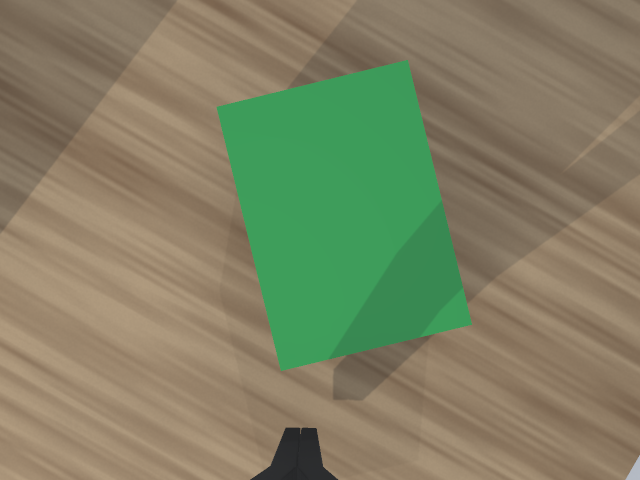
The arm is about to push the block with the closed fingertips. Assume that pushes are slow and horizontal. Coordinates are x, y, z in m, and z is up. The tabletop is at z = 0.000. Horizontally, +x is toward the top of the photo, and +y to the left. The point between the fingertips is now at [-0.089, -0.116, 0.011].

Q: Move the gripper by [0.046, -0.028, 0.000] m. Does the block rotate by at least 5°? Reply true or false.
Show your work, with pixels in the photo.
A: The push goes from [300, 443] to [392, 291].
In the photo, it goes mostly up.
The center of mass is at [340, 219].
The push's line passes right of the center of mass.
Pushing up, right of the center of mass, turns it counterclockwise.
Answer: true
